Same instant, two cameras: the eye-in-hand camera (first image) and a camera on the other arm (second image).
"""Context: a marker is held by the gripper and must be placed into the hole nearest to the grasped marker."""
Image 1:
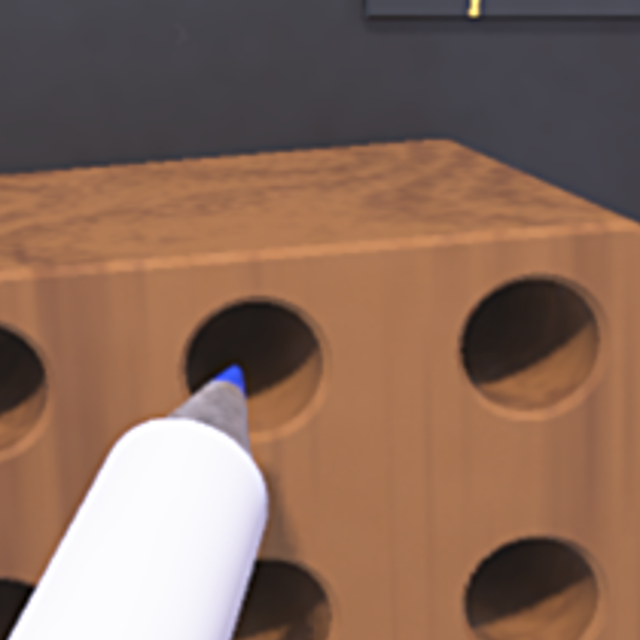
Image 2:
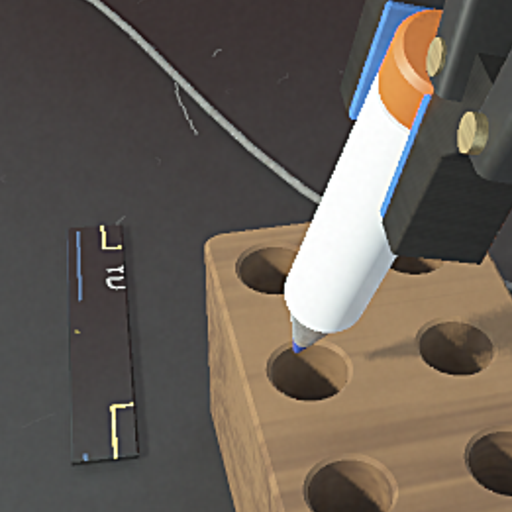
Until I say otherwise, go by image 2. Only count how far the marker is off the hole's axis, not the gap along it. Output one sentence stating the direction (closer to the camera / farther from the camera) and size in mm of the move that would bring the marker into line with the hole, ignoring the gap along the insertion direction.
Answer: Move it 5.6 mm farther from the camera.
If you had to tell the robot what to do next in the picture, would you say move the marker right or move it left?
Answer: I'd say move it right.
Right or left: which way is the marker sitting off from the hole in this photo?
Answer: left
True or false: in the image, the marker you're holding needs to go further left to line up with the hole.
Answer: False
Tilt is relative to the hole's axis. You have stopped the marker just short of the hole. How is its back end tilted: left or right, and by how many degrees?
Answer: Right, 11°
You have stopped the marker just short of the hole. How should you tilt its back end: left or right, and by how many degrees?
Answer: Left, 11°
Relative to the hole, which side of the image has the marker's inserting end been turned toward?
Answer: Left
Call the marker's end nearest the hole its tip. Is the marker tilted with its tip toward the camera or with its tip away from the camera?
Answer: It's tilted 21° with its tip away from the camera.
